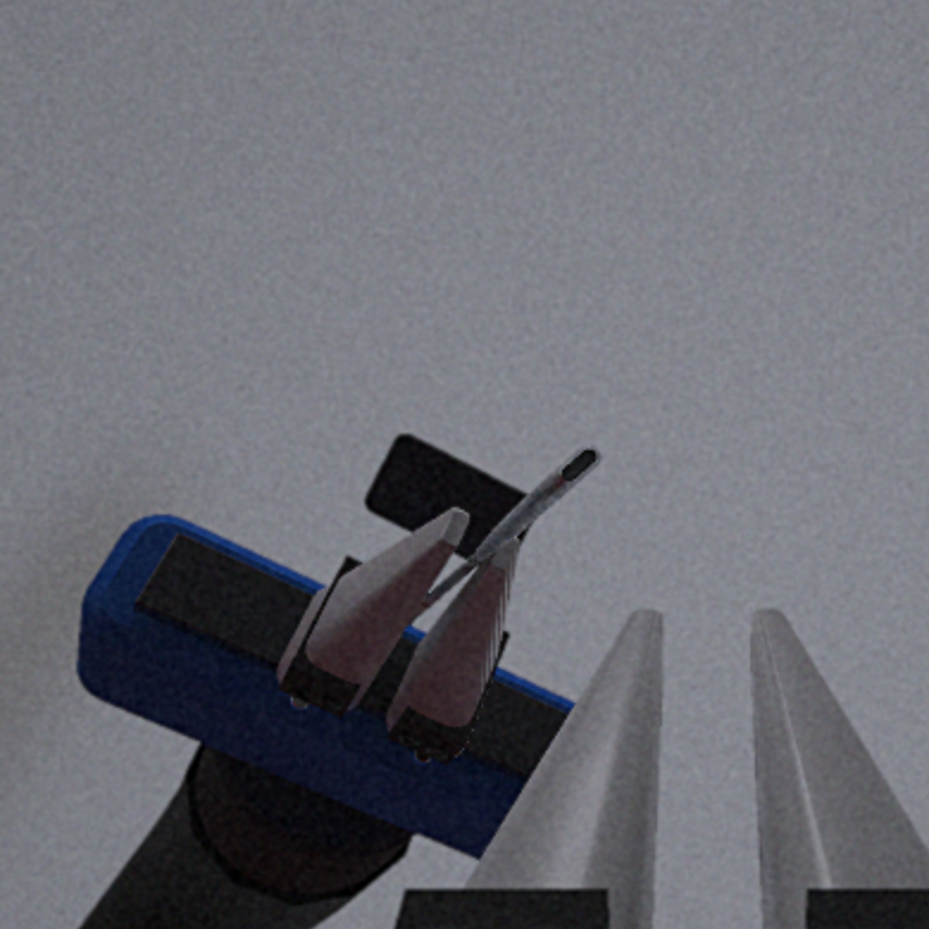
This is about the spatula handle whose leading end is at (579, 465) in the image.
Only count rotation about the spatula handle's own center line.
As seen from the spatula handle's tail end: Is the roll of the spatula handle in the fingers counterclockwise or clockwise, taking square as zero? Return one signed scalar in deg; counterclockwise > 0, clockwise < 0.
23
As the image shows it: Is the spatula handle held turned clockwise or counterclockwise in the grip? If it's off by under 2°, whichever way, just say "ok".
clockwise
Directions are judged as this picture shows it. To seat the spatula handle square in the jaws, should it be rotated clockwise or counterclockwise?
counterclockwise
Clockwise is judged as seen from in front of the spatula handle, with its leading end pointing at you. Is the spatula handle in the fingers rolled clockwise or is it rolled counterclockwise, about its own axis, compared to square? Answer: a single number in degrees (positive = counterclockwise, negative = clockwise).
-23
